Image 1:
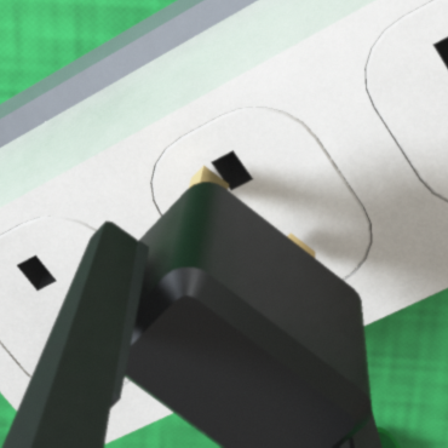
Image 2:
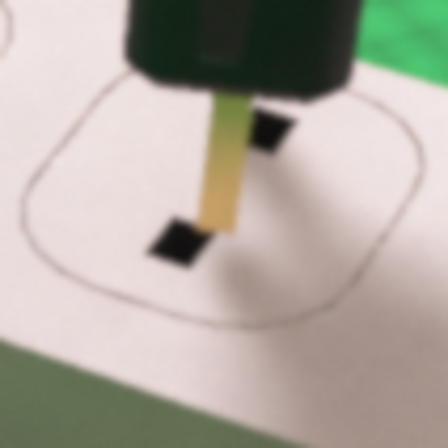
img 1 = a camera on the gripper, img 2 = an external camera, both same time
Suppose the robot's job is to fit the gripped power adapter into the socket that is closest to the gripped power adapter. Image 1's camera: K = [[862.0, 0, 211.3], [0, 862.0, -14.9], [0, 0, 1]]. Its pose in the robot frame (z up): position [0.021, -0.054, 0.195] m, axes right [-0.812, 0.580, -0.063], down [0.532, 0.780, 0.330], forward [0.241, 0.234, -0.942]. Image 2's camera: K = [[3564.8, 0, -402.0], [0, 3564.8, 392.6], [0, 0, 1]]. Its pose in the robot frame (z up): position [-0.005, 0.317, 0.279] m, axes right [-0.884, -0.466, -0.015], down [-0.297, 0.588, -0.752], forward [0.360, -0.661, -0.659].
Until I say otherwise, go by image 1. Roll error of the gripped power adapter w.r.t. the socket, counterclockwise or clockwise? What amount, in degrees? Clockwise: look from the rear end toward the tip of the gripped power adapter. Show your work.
Across its tip, its midline runs from (197, 170) to (308, 256)
Matched to the socket, that would run from (215, 157) to (291, 268)
So it's rolled about 18° counterclockwise
Final answer: Counterclockwise, 18 deg
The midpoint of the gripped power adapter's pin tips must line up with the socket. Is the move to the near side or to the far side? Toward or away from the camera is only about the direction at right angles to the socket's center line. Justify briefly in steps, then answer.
Image 1: tip at (253, 213), socket at (261, 212)
Image 2: tip at (225, 157), socket at (223, 185)
Let g be the gap along the axis, d the offset away from image 1's camera, and s the offset to the right in image 1
s ≈ -1.6 mm
In image 1 it looks 0.3 mm out along the axis: 0.56 g + 0.83 d + 0.01 s = 0.3
In image 2 it looks 2.9 mm out along the axis: 0.79 g - 0.38 d - 0.48 s = 2.9
Solving: g = 2.2 mm, d = -1.1 mm
Final answer: Far side
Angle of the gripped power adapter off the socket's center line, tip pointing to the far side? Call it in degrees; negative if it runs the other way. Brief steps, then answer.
If it were straight, the gripped power adapter would be seen about 34° from end-on
It's seen about 32° from end-on
Its rear end leans 34 - 32 = 2° to the near side, so its tip points to the far side
Final answer: +2
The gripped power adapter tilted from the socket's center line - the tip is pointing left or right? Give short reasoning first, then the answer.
Tip at (253, 213)
30 mm back along its center line: (243, 315)
If it were straight, that would be at (250, 320)
The difference has a component of 7.2 px left
At about 6.17 px/mm, that's 7.2 / 6.17 = 1.2 mm
Its rear end leans asin(1.2 / 30) = 2° that way, so its tip points right
Final answer: Right
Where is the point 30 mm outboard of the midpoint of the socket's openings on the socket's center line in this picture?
(260, 317)
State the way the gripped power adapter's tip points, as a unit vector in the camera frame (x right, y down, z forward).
[0.10, -0.30, 0.95]
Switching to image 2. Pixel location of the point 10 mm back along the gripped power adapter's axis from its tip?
(236, 78)
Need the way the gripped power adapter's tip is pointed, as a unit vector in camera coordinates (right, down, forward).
[0.00, 0.78, 0.62]
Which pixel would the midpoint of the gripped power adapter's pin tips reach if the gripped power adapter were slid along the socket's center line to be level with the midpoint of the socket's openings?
(223, 174)
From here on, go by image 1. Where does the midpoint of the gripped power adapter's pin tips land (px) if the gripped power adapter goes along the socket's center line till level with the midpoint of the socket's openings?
(253, 207)
